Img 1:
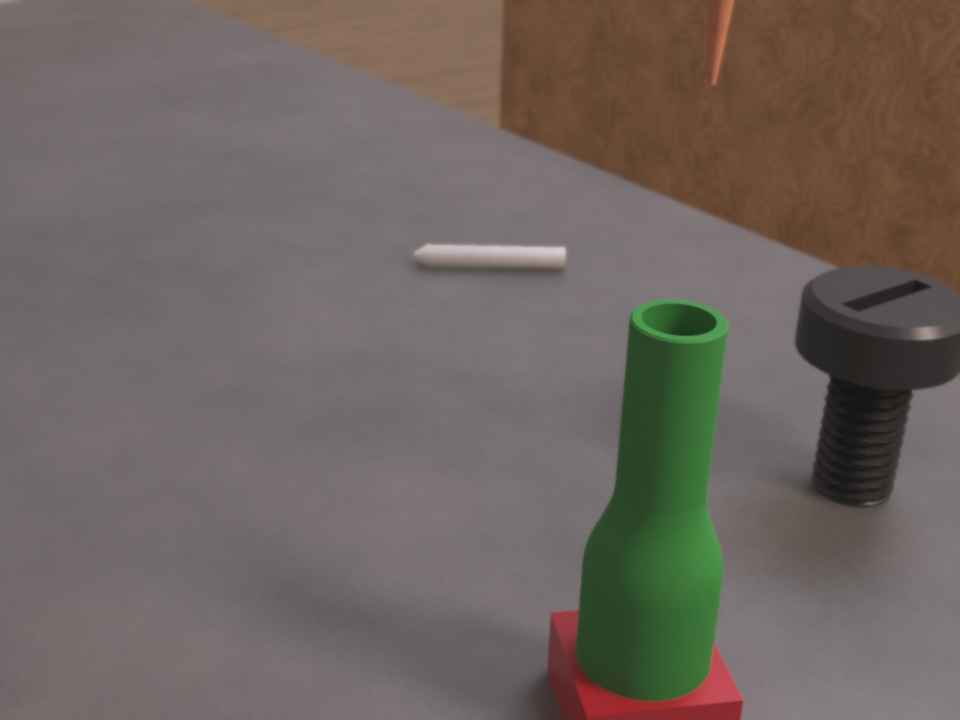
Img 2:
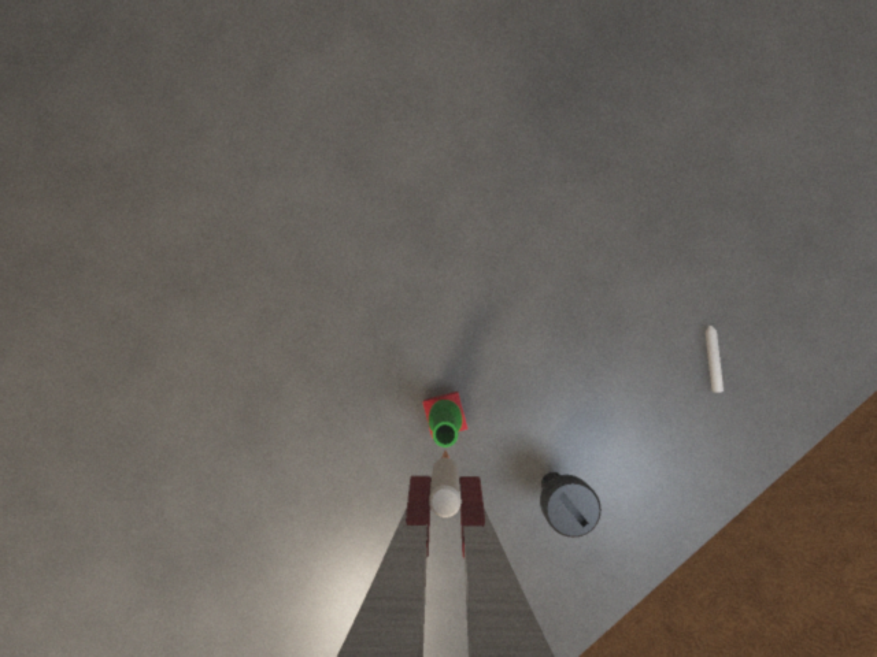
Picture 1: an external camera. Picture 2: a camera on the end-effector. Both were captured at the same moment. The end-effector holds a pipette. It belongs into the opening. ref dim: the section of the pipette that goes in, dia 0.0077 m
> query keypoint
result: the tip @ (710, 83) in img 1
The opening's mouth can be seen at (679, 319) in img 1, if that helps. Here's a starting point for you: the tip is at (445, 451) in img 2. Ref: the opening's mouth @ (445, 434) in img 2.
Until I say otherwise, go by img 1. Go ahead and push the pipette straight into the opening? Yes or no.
Yes. It's lined up and straight, so guide it straight in.
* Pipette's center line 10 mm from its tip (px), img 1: (718, 14)
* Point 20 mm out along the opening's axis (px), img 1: (691, 201)
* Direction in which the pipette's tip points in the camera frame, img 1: [-0.03, 0.88, 0.47]
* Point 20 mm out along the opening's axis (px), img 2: (445, 442)
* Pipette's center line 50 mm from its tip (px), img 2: (445, 483)
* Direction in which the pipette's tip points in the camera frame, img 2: [0.05, 0.04, 1.00]
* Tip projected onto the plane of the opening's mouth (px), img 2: (445, 435)
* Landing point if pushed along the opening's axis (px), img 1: (684, 319)

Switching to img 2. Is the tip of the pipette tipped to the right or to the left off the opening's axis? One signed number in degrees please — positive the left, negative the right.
0
